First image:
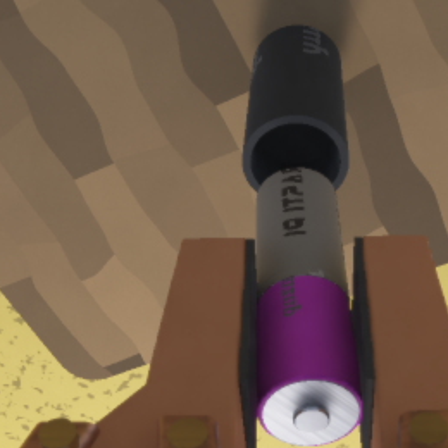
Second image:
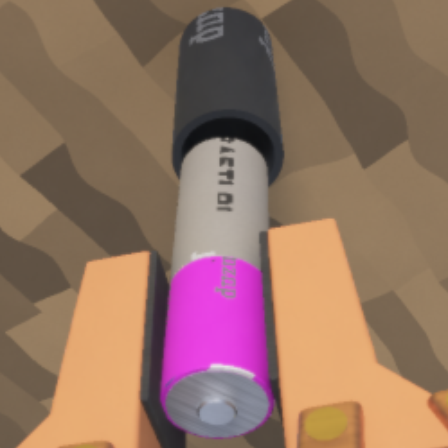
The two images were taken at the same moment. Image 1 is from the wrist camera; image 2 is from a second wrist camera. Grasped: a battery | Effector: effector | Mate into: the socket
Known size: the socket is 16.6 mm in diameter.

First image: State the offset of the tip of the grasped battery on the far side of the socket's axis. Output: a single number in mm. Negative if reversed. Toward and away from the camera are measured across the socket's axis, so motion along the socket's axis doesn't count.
2.7

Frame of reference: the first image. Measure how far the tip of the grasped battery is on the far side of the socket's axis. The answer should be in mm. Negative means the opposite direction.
2.7
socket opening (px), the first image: x=295, y=162
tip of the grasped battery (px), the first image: x=296, y=200
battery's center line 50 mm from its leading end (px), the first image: x=311, y=414
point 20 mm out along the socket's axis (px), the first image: x=295, y=226
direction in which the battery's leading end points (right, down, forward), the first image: [-0.14, -0.64, 0.75]
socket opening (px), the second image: x=227, y=157
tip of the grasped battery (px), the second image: x=224, y=172
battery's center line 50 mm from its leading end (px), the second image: x=217, y=405
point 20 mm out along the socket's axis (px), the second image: x=229, y=228
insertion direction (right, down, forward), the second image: [-0.11, -0.68, 0.73]
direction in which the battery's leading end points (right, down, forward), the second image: [-0.07, -0.68, 0.73]
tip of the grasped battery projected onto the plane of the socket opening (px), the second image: x=223, y=144
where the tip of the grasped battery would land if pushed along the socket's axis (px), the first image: x=296, y=175

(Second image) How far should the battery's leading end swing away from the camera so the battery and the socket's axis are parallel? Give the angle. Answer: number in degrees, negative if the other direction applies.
0

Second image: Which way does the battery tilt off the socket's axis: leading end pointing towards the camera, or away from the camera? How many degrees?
0°
